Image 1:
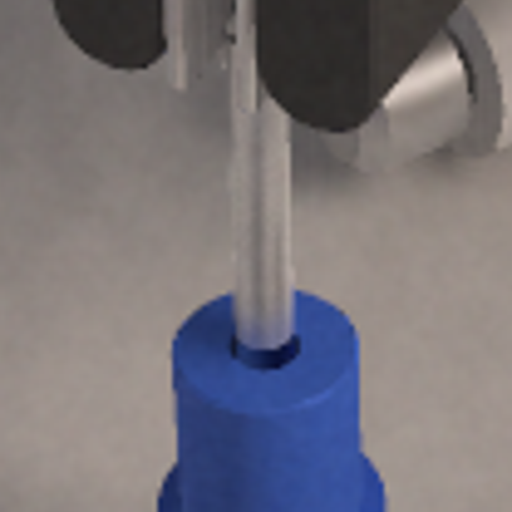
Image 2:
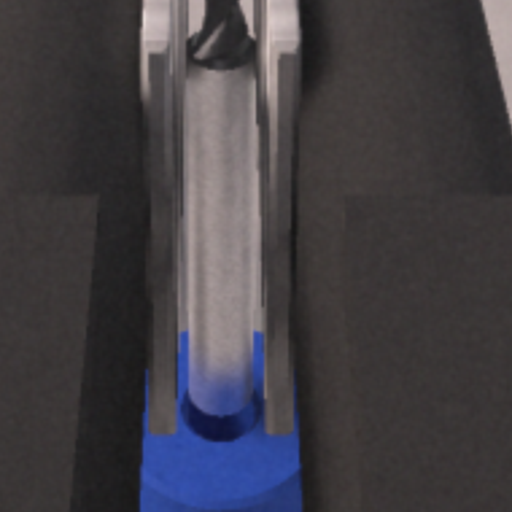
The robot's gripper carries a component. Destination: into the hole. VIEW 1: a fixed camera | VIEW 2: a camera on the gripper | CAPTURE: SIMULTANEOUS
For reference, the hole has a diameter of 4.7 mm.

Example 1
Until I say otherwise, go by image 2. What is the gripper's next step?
It's lined up and straight, so slide it straight in.
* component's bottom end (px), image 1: [264, 335]
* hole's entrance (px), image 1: [265, 346]
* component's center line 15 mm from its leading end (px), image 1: [259, 183]
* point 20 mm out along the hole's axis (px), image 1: [257, 142]
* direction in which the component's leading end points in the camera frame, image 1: [0.06, 0.66, 0.75]
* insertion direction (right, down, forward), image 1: [0.07, 0.66, 0.75]
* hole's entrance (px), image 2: [221, 407]
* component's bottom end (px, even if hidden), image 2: [220, 392]
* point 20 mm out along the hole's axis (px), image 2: [222, 174]
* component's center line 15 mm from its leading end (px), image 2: [220, 220]
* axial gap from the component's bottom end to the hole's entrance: 1.2 mm
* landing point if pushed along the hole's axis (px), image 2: [220, 406]
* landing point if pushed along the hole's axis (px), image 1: [264, 347]
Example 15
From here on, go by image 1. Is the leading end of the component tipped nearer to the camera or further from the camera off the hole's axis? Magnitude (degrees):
0 degrees
